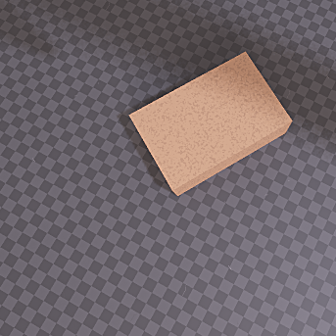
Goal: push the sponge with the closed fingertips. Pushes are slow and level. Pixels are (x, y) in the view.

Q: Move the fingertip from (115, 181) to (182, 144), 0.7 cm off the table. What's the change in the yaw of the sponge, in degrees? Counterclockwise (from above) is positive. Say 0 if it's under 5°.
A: 0
